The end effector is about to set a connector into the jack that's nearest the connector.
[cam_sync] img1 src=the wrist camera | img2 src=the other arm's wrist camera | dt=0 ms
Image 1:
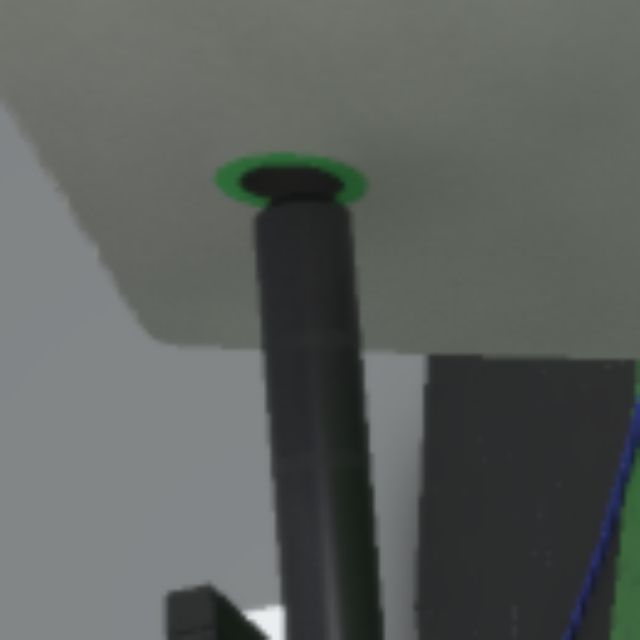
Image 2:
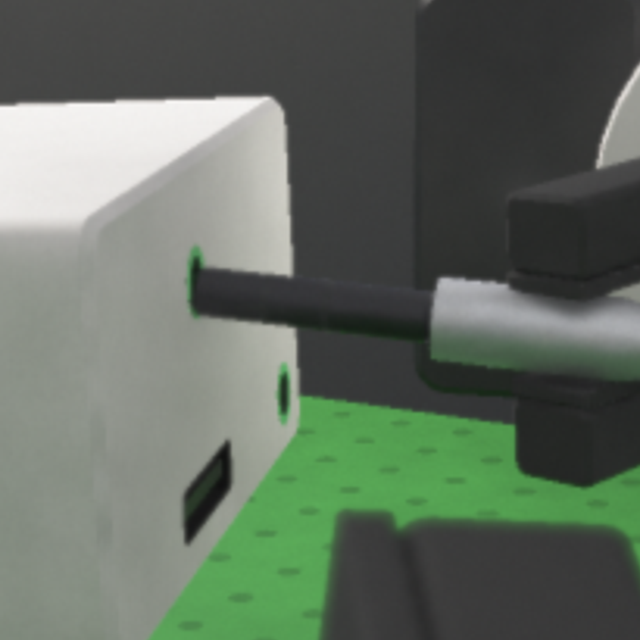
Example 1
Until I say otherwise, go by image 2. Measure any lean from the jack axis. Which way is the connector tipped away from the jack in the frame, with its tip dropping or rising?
rising

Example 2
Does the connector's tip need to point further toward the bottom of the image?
Yes

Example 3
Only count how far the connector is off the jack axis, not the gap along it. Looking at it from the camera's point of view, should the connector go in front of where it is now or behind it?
behind

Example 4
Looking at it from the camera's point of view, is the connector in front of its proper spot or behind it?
front

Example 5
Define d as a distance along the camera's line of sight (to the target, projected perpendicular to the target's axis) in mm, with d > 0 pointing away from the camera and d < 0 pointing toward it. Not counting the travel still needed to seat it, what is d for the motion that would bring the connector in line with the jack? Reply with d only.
2.3

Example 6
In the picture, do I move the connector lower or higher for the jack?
Move it higher in the picture.

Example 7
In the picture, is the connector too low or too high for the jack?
It's too low in the picture.
